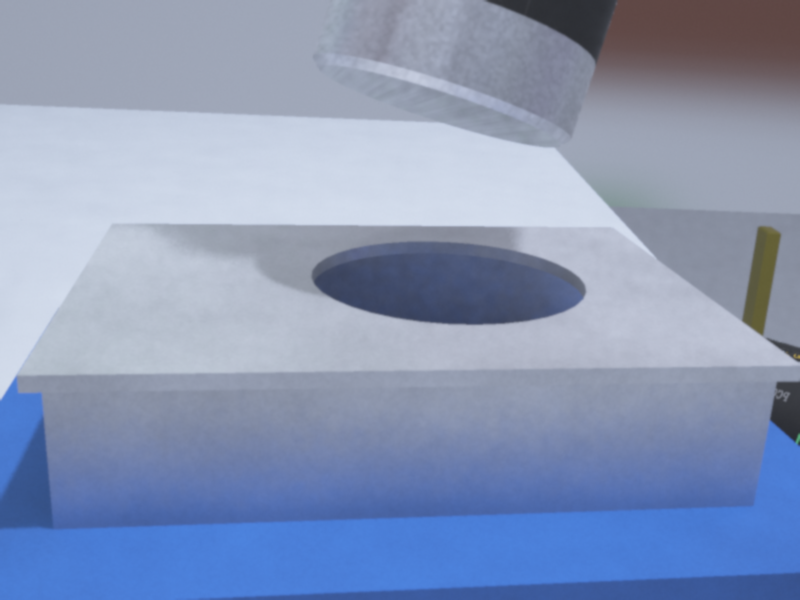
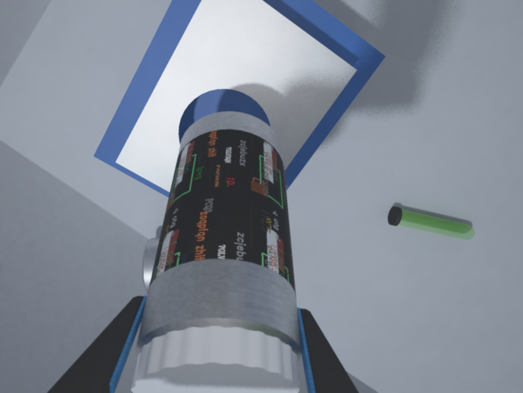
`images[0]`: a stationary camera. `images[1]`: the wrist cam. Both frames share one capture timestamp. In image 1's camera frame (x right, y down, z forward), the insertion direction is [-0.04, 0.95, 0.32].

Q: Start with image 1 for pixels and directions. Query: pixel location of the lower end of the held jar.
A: [438, 108]

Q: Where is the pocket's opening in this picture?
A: [448, 277]

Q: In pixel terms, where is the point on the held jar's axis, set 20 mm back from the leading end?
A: [465, 26]

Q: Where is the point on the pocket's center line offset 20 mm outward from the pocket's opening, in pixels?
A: [452, 197]

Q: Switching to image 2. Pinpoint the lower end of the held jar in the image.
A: [231, 153]

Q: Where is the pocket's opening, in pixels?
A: [225, 136]

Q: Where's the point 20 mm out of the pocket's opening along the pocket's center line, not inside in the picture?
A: [223, 144]

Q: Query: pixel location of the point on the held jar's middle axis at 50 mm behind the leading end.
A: [228, 212]

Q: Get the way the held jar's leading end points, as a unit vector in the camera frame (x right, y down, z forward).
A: [-0.01, -0.70, 0.72]

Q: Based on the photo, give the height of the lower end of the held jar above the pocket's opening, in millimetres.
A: 40 mm

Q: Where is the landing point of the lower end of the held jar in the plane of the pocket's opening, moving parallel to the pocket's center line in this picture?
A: [234, 136]

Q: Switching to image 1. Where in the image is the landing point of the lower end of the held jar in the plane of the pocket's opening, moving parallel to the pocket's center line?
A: [430, 271]

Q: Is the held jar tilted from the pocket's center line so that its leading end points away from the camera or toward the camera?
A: toward

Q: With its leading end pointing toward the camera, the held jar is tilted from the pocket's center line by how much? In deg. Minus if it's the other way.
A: 14.0

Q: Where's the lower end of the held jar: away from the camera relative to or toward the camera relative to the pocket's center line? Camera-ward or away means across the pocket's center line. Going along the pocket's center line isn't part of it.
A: away

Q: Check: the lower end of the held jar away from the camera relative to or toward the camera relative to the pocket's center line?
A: away

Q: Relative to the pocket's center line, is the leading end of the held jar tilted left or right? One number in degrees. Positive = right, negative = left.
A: -14.6

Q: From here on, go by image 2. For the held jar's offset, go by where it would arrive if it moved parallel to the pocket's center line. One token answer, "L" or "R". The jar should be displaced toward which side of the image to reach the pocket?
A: L

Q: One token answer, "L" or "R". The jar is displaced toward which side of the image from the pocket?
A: R

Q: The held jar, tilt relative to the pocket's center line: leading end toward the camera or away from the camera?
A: toward

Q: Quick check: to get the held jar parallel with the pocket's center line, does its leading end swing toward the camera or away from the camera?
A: away
